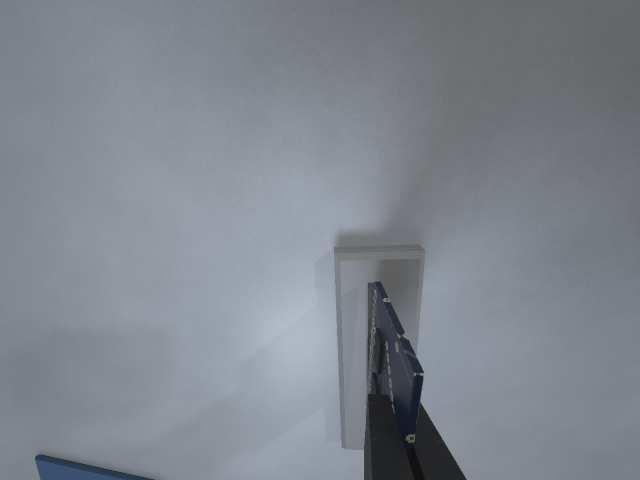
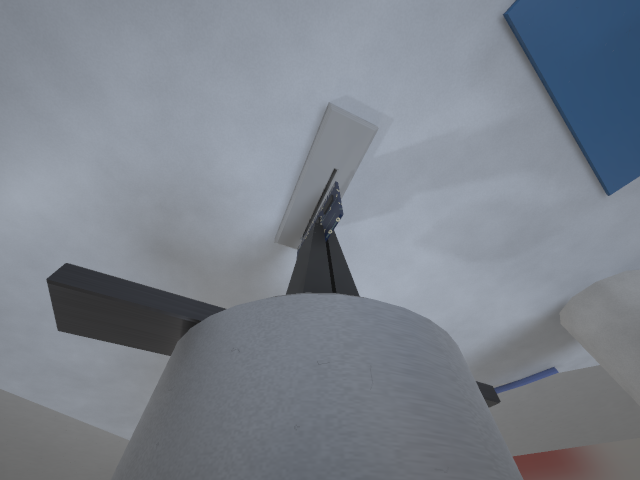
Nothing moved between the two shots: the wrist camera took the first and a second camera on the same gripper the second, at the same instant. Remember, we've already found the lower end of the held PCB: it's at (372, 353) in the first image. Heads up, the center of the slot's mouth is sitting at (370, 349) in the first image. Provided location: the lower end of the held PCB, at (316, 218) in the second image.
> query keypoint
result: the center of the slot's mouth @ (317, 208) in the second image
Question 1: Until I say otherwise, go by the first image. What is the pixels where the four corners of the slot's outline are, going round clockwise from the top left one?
(368, 284), (374, 284), (372, 404), (367, 403)

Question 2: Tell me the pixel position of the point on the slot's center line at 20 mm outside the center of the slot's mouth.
(380, 403)

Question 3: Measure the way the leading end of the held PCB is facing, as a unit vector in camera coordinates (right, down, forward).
[0.04, -0.30, 0.95]

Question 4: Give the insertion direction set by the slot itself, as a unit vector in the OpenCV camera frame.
[0.07, -0.33, 0.94]

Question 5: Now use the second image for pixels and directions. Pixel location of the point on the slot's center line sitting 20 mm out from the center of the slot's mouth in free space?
(319, 226)

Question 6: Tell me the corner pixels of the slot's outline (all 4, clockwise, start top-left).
(334, 169), (337, 170), (303, 240), (300, 239)

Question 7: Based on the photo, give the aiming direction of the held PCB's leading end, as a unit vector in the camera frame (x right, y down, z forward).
[0.00, -0.61, 0.79]

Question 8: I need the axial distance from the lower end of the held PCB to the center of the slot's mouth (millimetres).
6

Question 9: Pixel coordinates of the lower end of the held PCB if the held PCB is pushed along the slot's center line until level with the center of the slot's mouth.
(315, 213)

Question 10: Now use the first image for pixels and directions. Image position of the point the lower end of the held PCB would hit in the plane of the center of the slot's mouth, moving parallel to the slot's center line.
(369, 341)

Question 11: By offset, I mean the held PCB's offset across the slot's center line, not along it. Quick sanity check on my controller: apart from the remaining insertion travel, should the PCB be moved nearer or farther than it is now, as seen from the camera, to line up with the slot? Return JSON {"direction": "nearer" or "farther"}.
{"direction": "farther"}

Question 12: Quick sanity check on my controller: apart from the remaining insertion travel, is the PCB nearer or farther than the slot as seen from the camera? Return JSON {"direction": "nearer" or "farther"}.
{"direction": "nearer"}

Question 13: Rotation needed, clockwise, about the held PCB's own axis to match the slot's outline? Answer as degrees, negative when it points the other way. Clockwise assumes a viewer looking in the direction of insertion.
-3

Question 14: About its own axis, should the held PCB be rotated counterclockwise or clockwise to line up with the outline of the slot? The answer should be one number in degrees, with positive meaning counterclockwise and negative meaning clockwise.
3

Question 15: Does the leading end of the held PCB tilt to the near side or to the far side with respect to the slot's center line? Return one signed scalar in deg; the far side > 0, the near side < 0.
1

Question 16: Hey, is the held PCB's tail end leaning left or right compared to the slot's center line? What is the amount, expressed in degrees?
2° right

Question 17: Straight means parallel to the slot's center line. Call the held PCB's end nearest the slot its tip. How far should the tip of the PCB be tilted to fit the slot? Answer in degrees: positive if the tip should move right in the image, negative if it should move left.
+2°

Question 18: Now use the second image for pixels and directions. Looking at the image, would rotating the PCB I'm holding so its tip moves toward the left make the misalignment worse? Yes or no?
No

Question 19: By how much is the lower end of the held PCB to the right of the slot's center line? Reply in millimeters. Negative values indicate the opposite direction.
-1

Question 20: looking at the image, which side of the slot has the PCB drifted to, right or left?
left
